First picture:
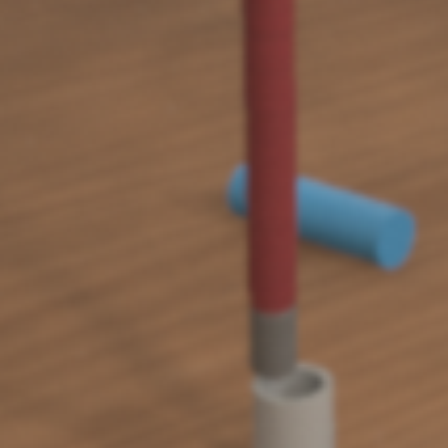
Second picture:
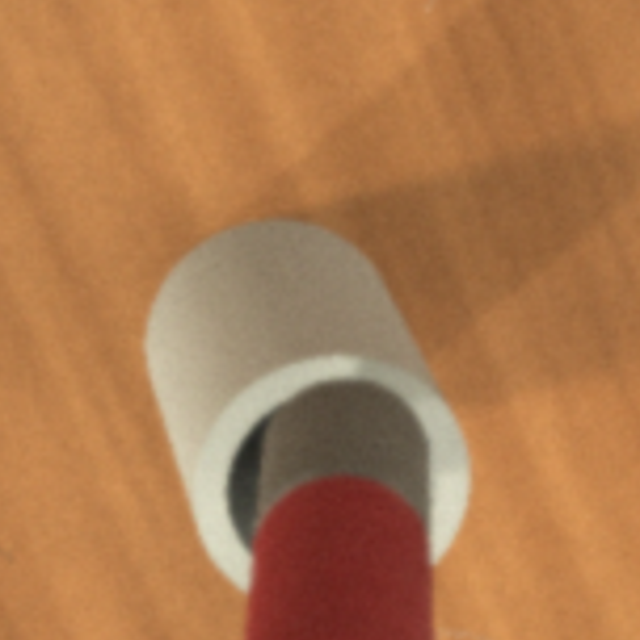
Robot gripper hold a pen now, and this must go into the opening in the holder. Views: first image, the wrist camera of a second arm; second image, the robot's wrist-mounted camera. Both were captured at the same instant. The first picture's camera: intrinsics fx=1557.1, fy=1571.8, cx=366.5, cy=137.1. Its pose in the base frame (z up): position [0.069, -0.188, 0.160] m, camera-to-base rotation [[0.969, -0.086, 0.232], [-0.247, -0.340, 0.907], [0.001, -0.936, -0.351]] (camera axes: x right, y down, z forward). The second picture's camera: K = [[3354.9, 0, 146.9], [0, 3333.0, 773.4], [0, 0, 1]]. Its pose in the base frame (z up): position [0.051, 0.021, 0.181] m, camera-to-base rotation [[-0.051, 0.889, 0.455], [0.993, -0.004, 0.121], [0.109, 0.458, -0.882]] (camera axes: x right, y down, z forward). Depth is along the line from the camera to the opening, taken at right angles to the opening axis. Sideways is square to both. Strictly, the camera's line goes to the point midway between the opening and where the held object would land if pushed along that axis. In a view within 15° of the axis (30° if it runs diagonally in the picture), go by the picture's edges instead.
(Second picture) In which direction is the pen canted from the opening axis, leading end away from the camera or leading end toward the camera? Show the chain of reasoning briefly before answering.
Leading end at (345, 449)
10 mm back along its center line: (343, 521)
If it were straight, that would be at (379, 527)
The difference has a component of 18.5 px toward the camera
At about 18.97 px/mm, that's 18.5 / 18.97 = 1.0 mm
Its back end leans asin(1.0 / 10) = 6° that way, so its leading end points away from the camera
So: Away
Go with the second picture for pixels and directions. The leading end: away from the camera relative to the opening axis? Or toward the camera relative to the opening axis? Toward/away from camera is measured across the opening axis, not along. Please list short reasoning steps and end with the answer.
The second picture: leading end at (345, 449), opening at (332, 487)
The first picture: leading end at (273, 368), opening at (292, 383)
Let g be the gap along the axis, d the offset away from the second picture's camera, and s the offset to the right in the second picture
s ≈ 1.4 mm
In the second picture it looks -1.5 mm out along the axis: 0.41 g + 0.91 d - 0.01 s = -1.5
In the first picture it looks 2.6 mm out along the axis: 0.87 g + 0.29 d + 0.39 s = 2.6
Solving: g = 3.4 mm, d = -3.2 mm
So: Toward
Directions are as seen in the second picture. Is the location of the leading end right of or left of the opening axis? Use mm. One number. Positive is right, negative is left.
1.4
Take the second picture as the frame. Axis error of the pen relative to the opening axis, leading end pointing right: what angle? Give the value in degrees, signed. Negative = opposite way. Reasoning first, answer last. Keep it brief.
Leading end at (345, 449)
10 mm back along its center line: (343, 521)
If it were straight, that would be at (379, 527)
The difference has a component of 31.1 px left
At about 21.11 px/mm, that's 31.1 / 21.11 = 1.5 mm
Its back end leans asin(1.5 / 10) = 9° that way, so its leading end points right
So: 9
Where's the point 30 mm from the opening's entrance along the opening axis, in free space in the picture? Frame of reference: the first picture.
(290, 226)
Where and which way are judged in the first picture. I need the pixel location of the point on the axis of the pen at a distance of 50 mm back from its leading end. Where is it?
(270, 120)
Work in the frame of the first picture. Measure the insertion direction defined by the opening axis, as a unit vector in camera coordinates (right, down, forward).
[0.00, 0.94, 0.35]
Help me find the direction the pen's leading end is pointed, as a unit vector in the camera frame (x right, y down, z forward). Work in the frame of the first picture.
[-0.02, 0.86, 0.51]
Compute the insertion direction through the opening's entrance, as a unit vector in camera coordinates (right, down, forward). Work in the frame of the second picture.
[-0.11, -0.46, 0.88]
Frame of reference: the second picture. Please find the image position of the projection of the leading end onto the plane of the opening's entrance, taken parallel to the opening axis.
(335, 425)
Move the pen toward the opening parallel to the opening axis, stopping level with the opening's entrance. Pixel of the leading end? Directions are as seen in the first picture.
(273, 385)
